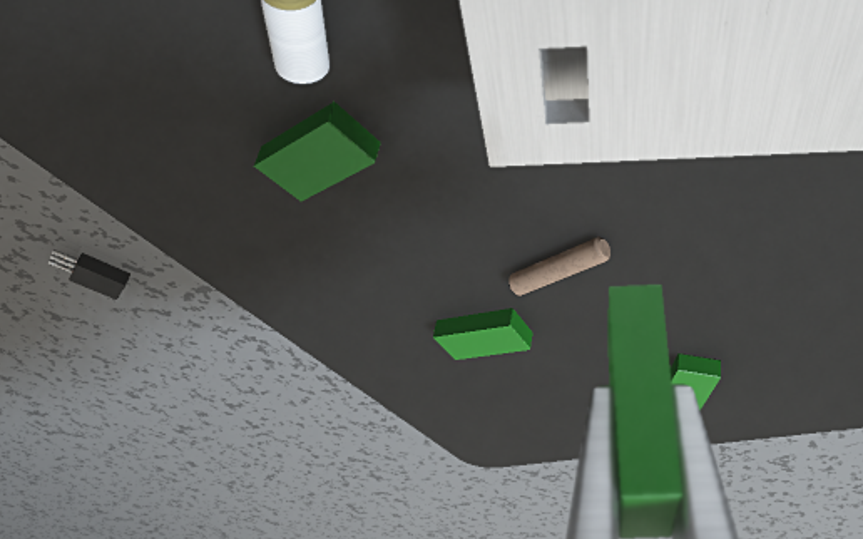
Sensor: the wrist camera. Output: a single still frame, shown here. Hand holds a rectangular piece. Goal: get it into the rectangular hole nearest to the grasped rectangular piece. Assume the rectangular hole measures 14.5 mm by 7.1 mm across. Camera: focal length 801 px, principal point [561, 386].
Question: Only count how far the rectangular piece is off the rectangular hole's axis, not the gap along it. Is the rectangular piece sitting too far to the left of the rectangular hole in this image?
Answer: No

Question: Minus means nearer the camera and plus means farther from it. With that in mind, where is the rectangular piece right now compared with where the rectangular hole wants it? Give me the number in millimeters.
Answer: -1 mm
